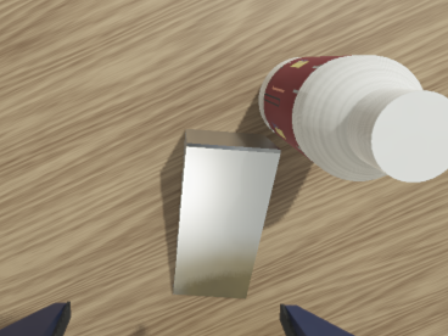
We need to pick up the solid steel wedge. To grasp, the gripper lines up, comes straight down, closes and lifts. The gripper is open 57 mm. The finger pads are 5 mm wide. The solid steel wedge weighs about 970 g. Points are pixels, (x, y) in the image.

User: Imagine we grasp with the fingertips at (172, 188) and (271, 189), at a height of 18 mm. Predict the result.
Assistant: It's held firmly, and lifts cleanly.
